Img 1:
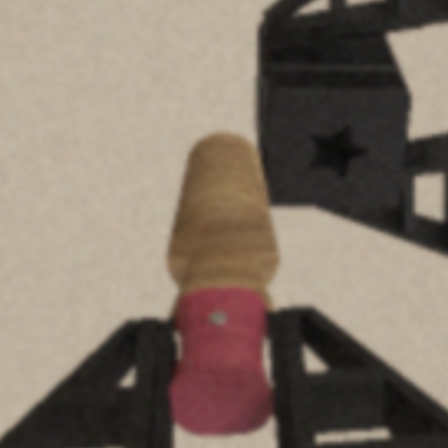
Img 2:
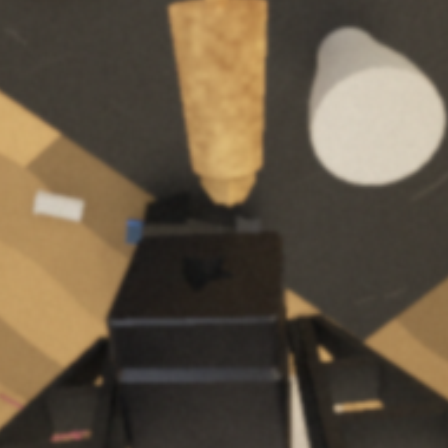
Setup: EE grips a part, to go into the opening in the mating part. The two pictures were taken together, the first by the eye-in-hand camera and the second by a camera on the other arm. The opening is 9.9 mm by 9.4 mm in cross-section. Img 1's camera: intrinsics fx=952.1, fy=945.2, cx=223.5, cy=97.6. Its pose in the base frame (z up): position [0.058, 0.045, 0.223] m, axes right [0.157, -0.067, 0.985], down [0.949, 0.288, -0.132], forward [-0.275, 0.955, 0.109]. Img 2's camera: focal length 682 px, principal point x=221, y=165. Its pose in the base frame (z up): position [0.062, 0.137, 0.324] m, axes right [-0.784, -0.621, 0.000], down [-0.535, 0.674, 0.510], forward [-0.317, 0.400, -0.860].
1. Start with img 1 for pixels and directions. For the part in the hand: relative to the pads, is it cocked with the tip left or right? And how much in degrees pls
Right, 1°

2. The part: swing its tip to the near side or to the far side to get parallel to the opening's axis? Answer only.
Near side

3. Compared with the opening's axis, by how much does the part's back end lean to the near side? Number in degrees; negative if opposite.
2

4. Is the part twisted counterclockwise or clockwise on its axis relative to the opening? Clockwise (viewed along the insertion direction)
Counterclockwise

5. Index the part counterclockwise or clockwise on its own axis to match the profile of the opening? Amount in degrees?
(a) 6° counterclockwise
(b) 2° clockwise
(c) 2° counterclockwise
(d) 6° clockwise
d

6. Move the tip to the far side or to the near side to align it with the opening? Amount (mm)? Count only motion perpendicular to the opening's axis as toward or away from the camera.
Far side, 5.1 mm

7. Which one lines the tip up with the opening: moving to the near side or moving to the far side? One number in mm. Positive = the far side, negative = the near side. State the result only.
5.1
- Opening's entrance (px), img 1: x=335, y=152
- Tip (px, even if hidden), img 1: x=223, y=144
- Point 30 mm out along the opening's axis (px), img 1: x=364, y=275
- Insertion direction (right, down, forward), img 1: [-0.02, -0.46, 0.89]
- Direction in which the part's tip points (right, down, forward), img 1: [0.00, -0.43, 0.90]
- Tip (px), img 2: x=229, y=200
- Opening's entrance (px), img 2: x=200, y=271
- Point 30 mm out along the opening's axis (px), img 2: x=174, y=44
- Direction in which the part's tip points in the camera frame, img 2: [0.06, 0.93, 0.37]
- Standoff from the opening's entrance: 2.0 mm
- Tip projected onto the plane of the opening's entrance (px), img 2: x=230, y=212
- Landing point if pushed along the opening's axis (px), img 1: x=223, y=137

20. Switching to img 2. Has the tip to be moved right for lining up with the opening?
No

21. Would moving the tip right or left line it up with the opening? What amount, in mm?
Left, 5.0 mm
